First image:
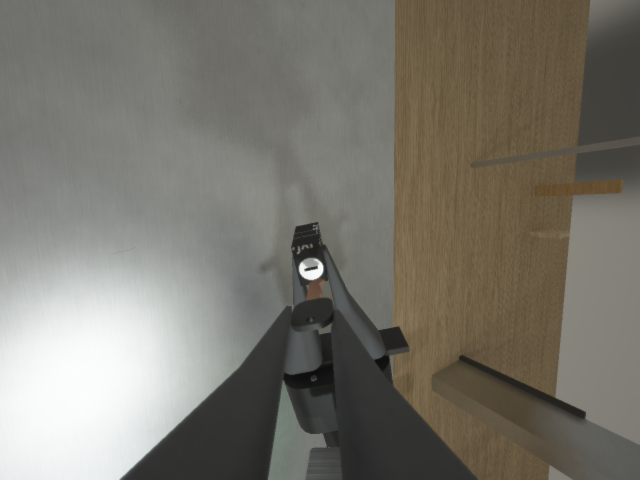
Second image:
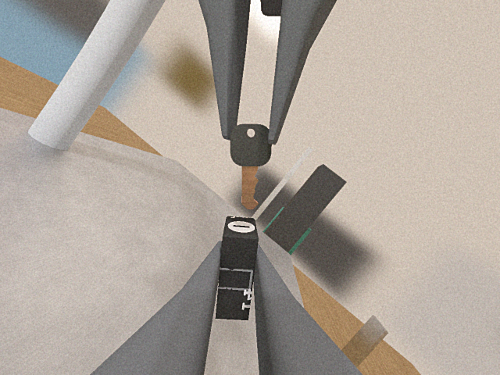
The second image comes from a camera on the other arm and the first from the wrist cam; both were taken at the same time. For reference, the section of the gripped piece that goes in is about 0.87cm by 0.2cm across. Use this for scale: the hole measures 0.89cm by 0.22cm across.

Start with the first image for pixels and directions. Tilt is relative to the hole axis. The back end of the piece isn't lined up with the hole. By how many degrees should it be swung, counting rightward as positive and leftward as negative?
+5°

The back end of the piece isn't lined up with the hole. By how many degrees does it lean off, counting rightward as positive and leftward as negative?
-5°

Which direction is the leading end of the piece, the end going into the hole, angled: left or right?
right

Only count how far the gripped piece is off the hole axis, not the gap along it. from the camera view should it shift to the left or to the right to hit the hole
to the left

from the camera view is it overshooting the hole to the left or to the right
to the right

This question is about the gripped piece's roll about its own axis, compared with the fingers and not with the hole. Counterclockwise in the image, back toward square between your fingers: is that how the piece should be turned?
No

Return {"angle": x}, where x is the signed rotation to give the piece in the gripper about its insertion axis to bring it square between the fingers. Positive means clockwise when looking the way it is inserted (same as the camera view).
{"angle": 20}

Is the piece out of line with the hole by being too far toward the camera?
No
